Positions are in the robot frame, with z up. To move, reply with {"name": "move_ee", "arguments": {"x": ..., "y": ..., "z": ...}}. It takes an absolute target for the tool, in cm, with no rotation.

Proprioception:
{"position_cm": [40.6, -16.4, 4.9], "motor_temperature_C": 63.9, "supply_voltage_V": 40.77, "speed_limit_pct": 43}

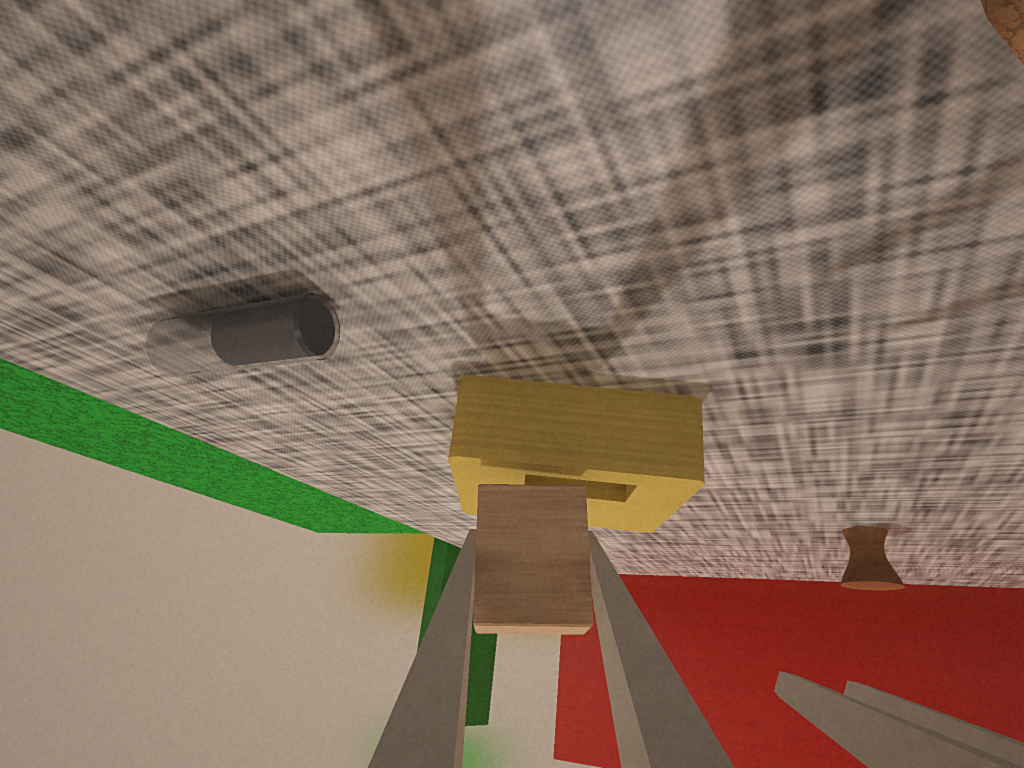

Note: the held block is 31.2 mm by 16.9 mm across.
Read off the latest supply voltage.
40.77 V
